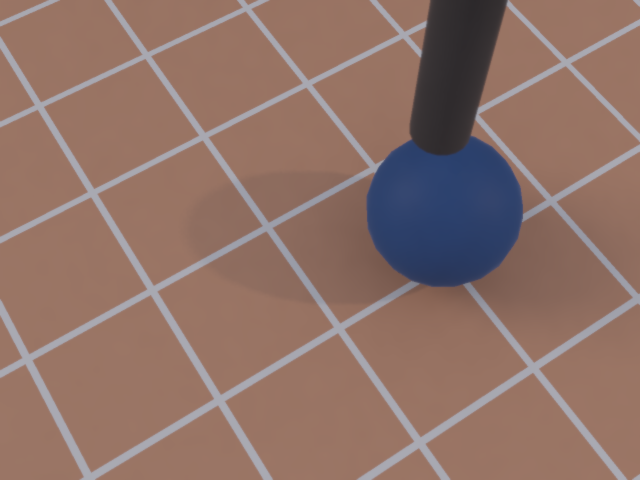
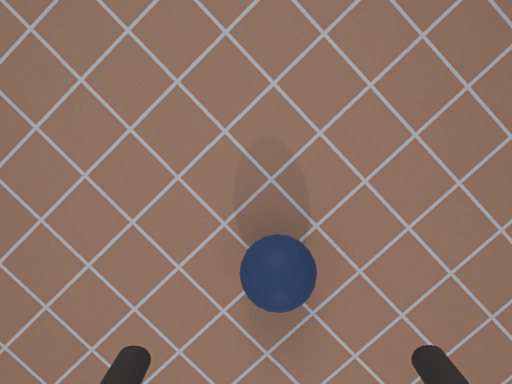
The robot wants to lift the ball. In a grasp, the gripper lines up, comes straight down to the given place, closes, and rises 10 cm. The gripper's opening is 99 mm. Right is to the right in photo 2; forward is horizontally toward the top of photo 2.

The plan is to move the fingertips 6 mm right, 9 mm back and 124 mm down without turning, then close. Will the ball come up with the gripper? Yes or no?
Yes

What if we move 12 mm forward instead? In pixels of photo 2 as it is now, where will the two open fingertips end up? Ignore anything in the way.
(151, 328) and (412, 328)

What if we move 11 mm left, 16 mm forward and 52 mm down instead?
(154, 272) and (352, 271)

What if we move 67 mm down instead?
(183, 292) and (367, 291)
